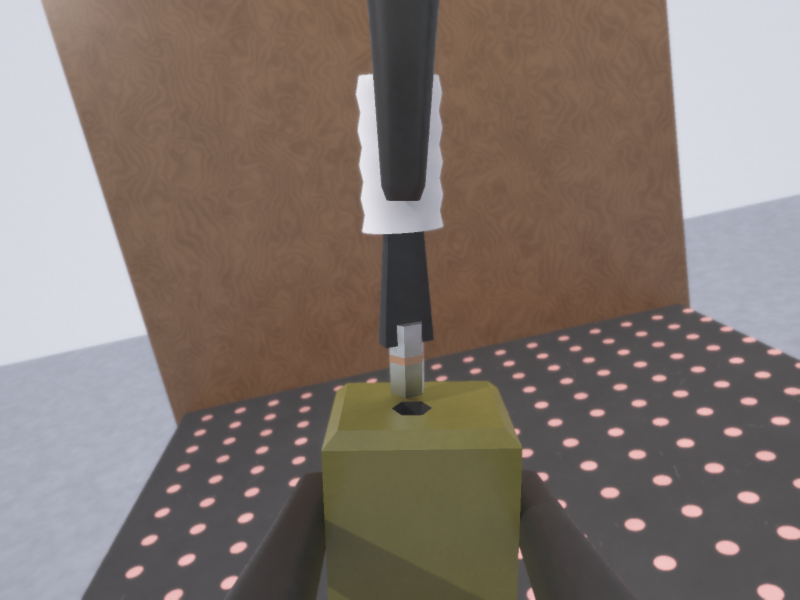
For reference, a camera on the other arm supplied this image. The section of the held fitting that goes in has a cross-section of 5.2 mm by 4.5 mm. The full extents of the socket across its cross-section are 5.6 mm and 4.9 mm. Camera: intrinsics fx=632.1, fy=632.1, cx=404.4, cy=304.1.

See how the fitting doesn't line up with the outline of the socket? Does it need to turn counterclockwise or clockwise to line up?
clockwise
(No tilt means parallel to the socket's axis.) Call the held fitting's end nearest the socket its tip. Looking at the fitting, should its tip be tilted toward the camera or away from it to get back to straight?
toward
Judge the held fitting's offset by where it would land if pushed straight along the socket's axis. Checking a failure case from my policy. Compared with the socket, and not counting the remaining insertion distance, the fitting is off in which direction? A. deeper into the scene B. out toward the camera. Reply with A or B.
A
